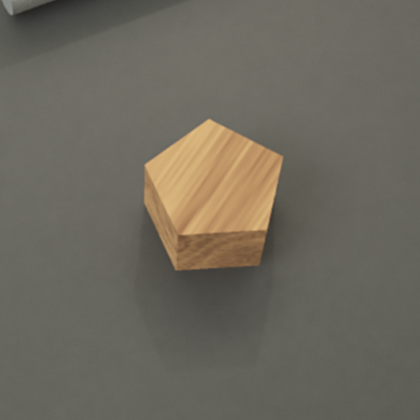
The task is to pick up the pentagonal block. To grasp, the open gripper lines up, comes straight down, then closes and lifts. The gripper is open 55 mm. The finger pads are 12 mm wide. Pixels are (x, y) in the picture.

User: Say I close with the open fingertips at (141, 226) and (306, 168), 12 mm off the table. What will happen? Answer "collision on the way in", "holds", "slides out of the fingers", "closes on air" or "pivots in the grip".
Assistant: holds
